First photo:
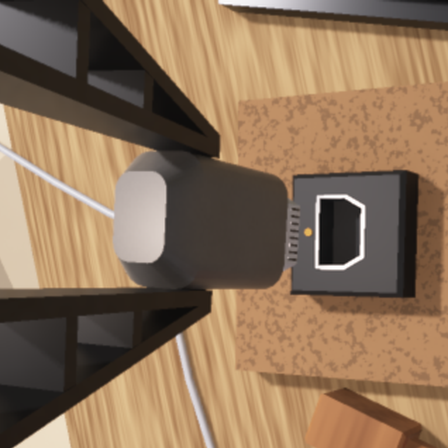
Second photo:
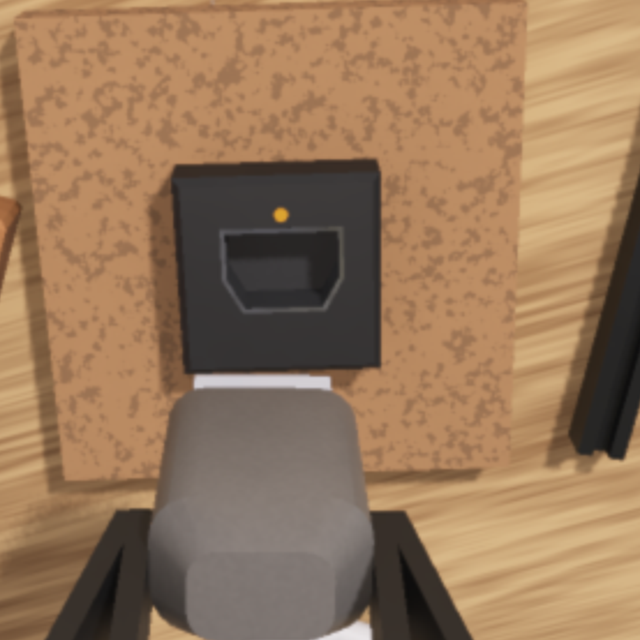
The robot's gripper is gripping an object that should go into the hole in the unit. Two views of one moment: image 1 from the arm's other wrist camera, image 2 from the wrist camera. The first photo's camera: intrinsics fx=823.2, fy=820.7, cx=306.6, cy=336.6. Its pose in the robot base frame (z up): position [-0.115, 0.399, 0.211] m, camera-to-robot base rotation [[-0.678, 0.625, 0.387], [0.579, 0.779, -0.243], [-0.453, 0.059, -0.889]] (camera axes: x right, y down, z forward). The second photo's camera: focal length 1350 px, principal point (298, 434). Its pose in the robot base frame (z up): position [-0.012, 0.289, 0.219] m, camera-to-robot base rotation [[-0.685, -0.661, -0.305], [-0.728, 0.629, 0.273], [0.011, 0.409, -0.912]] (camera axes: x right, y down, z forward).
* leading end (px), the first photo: (274, 234)
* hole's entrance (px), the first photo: (339, 232)
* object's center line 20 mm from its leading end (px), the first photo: (221, 227)
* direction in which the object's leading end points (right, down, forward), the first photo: [0.45, -0.05, 0.89]
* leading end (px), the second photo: (262, 416)
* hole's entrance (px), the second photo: (282, 270)
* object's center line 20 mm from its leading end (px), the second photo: (261, 487)
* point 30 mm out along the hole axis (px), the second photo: (283, 338)
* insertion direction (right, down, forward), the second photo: [-0.01, -0.41, 0.91]
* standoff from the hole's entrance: 43.4 mm
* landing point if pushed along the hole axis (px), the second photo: (265, 305)
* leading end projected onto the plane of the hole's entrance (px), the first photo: (359, 243)

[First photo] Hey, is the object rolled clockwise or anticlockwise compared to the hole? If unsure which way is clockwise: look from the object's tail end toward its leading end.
clockwise

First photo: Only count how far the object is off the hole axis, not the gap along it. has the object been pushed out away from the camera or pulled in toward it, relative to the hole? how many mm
pulled in toward the camera, 5.7 mm

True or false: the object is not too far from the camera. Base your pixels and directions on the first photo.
True

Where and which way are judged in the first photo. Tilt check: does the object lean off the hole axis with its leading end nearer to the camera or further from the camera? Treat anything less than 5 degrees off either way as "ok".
ok

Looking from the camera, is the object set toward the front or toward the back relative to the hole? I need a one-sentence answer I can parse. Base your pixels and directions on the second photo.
It is set toward the back.
